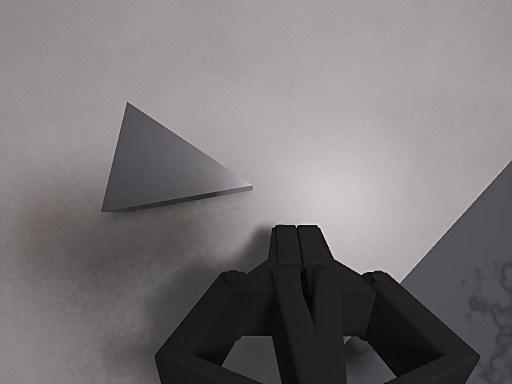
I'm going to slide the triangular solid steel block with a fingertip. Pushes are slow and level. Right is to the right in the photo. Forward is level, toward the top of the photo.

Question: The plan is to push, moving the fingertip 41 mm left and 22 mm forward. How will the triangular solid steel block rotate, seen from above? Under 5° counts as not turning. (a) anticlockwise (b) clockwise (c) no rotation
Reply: a
